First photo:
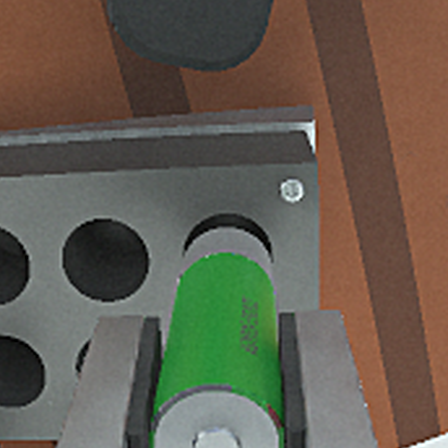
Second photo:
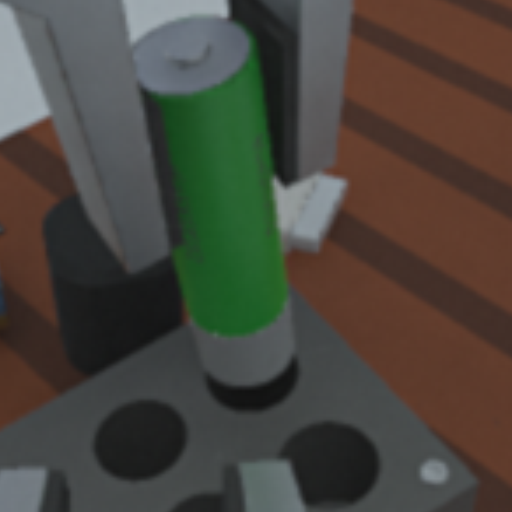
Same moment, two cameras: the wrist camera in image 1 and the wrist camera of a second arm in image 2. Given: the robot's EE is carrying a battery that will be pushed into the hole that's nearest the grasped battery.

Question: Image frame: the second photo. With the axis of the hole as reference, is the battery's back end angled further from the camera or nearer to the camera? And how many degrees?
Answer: 0°

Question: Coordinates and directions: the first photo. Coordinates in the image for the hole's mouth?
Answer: (227, 256)

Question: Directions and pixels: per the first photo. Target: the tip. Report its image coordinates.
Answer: (227, 270)

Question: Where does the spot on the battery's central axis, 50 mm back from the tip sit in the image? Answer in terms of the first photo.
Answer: (219, 390)

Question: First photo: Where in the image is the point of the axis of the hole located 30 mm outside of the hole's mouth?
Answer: (225, 313)

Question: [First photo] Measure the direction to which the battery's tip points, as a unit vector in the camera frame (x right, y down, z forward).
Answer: [-0.01, -0.35, 0.94]

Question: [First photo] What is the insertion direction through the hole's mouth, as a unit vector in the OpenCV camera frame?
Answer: [-0.02, -0.36, 0.93]

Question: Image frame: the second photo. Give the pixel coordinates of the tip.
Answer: (247, 348)

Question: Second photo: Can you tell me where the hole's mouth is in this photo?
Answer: (251, 373)

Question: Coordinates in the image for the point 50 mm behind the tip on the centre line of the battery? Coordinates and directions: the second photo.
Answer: (206, 143)

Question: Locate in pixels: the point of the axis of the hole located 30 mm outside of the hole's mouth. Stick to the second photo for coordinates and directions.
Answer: (232, 271)

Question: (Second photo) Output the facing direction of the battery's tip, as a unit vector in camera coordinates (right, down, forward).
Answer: [0.18, 0.55, 0.82]

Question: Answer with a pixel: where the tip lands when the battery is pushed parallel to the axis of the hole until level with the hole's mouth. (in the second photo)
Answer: (251, 373)

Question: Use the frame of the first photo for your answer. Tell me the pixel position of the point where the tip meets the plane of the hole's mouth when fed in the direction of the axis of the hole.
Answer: (227, 256)
